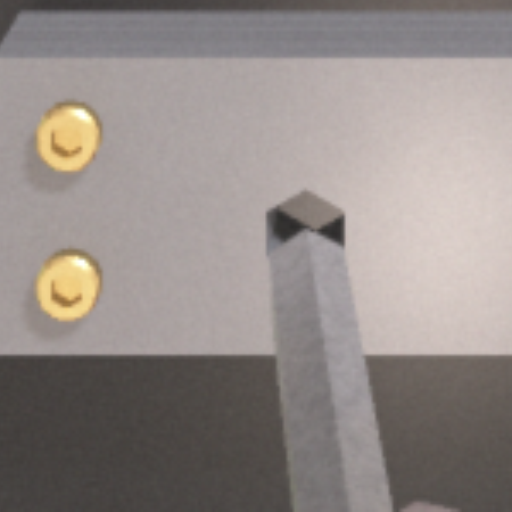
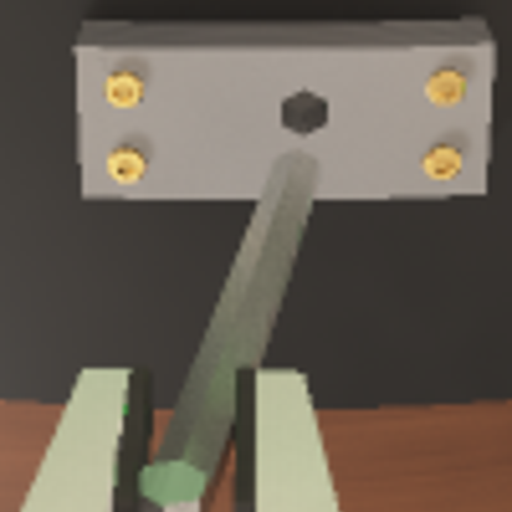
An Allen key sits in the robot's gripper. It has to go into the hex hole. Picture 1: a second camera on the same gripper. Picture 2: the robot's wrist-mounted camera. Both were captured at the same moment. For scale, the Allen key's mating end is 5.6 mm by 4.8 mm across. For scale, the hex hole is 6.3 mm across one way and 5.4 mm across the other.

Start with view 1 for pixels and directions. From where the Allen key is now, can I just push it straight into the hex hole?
Not yet. Tilt the Allen key's tail end 11° left, pivoting on its leading end. Move the Allen key 3 mm to the far side. Then guide it straight in.
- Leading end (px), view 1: (305, 268)
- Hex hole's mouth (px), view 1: (305, 234)
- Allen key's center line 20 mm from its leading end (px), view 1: (334, 461)
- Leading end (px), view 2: (298, 168)
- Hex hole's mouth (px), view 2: (304, 112)
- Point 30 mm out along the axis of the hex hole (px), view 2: (315, 249)
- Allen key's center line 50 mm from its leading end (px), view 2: (194, 453)
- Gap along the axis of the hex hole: 9 mm
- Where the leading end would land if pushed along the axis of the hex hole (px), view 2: (295, 131)
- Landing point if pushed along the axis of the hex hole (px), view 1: (320, 199)
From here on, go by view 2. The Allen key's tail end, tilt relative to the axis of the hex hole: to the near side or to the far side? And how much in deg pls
Near side, 1°
